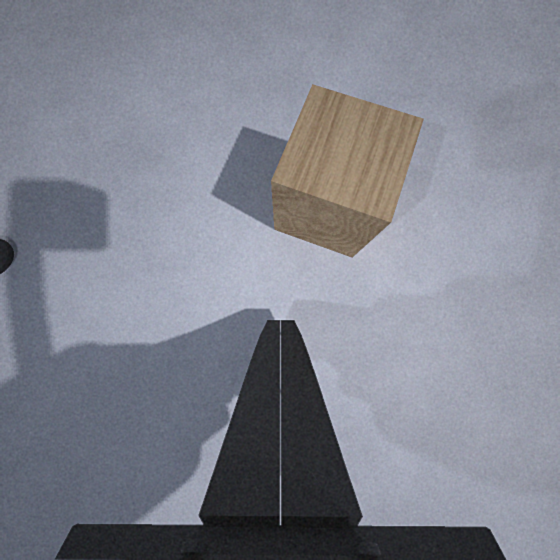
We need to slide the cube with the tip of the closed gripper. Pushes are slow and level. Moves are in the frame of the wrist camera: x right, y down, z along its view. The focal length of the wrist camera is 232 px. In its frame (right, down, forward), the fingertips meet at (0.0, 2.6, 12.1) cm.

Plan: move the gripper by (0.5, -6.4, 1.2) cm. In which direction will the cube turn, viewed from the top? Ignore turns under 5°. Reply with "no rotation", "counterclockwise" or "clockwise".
clockwise

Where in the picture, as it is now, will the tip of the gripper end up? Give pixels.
(288, 211)

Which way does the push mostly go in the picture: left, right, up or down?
up

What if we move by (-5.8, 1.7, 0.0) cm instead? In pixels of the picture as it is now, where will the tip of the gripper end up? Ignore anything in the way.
(168, 361)

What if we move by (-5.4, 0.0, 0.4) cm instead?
(180, 327)
